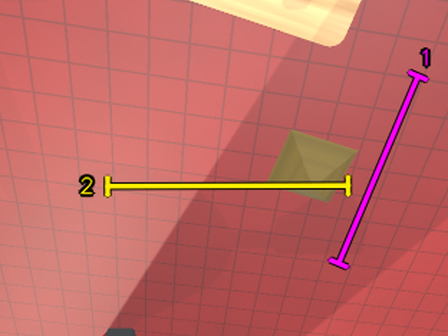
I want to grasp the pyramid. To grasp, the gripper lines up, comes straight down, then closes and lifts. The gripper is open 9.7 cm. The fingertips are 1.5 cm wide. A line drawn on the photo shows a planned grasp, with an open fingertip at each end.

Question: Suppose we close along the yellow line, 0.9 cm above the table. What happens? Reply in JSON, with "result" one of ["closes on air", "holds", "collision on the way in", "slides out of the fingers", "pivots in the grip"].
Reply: {"result": "slides out of the fingers"}
